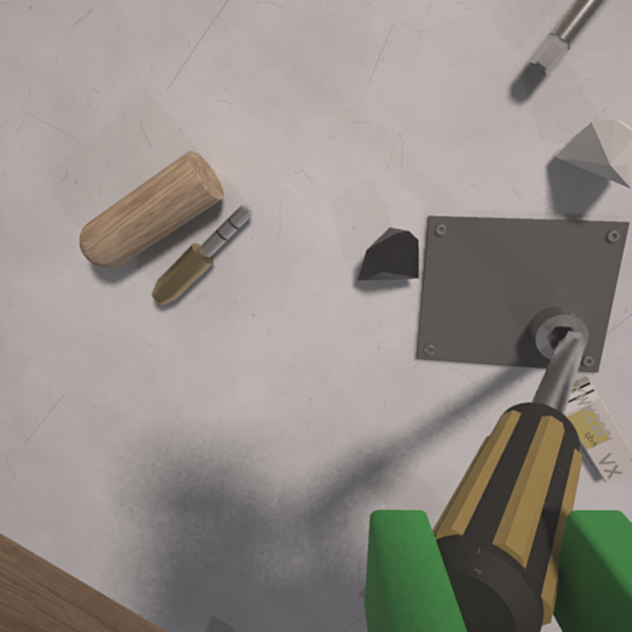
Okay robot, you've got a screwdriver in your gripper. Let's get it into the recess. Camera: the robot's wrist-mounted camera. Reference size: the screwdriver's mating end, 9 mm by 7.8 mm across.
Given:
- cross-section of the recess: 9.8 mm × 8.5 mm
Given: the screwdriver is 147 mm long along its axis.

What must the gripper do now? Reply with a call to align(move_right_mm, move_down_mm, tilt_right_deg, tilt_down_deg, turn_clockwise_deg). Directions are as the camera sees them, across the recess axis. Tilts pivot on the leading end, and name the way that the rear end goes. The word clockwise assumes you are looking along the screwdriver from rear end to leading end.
align(-3.8, -0.3, 23, 1, 0)
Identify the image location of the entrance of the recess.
(561,338)
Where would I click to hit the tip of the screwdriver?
(573,340)
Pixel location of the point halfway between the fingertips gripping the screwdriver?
(486,553)
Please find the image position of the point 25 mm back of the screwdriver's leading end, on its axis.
(565,360)
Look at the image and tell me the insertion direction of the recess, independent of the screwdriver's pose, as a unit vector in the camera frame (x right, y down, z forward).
[0.16, -0.29, 0.94]
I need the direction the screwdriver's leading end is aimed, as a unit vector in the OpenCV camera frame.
[0.54, -0.24, 0.81]
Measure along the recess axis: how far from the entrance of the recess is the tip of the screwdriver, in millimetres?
1.7 mm
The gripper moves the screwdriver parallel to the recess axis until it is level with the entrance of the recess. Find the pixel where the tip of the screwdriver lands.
(572,339)
